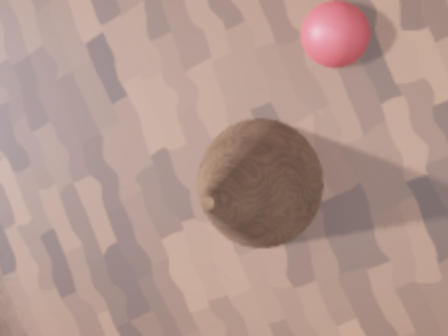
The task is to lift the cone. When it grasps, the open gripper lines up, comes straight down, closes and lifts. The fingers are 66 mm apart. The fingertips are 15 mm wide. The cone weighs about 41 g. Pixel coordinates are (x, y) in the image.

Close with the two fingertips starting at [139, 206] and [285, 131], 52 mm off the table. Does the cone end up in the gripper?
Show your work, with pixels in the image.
Way in: clear.
The fingers overlap it by 11 mm from their tips.
They meet a corner or a slope.
That's too steep for friction to hold.
Answer: No.
